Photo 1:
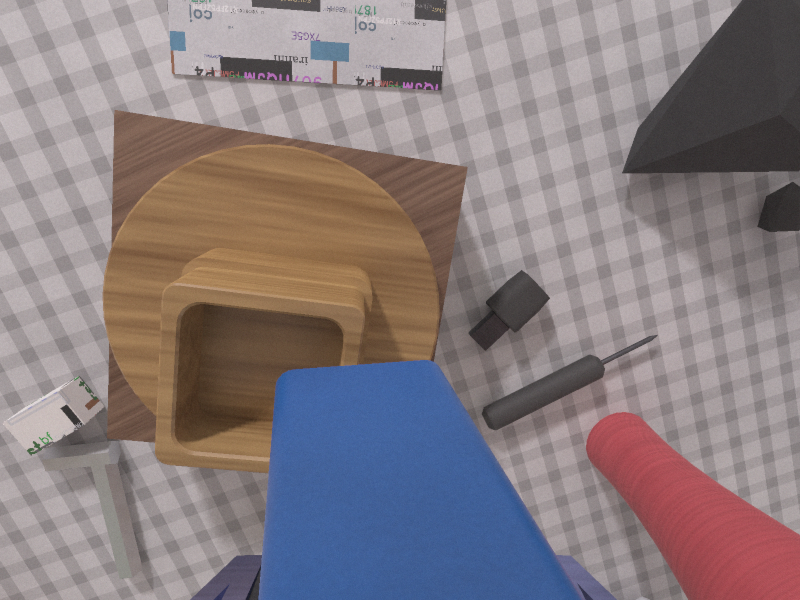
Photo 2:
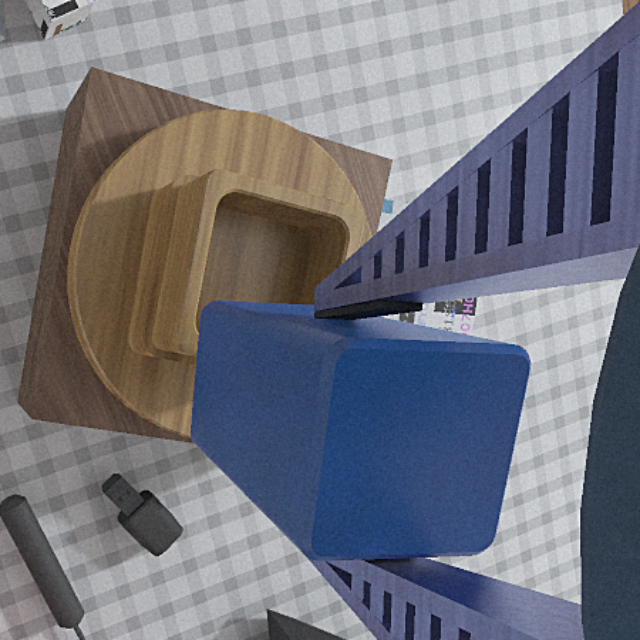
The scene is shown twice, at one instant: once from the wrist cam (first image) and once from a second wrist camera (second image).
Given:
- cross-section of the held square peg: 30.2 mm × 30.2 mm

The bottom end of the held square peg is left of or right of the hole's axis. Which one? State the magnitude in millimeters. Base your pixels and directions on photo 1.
Right, 21.5 mm

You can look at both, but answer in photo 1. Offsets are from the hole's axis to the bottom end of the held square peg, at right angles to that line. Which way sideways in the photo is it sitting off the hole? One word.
right

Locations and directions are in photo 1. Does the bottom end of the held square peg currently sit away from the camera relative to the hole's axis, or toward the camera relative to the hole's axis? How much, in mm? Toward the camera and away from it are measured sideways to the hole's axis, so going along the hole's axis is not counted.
Away, 1.1 mm

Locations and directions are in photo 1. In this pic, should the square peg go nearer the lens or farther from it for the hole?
Nearer

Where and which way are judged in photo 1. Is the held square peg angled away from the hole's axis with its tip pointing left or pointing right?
Left

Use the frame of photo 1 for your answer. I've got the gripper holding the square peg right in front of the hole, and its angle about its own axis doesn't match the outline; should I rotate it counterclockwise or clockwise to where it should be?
Rotate it 9° clockwise.

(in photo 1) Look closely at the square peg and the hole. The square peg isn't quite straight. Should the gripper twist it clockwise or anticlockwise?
clockwise

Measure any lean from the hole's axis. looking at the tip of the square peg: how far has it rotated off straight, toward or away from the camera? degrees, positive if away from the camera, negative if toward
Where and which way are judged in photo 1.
-2°

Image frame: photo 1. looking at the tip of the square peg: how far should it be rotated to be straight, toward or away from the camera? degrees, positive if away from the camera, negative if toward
+2°
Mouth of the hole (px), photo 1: [258, 387]
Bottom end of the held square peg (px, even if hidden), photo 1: [361, 434]
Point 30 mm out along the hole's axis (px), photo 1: [220, 470]
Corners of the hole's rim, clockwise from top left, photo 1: [180, 302], [346, 322], [327, 464], [172, 450]
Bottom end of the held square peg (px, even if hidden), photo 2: [263, 376]
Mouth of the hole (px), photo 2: [273, 278]
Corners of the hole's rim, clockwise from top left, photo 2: [221, 187], [351, 222], [321, 362], [192, 337]
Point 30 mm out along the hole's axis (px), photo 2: [350, 269]
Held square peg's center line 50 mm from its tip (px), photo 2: [396, 444]
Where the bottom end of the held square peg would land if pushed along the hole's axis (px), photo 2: [243, 372]
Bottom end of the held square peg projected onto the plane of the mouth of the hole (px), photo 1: [360, 410]

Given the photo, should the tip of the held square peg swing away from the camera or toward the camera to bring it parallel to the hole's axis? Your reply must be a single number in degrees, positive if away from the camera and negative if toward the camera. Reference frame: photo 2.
-4
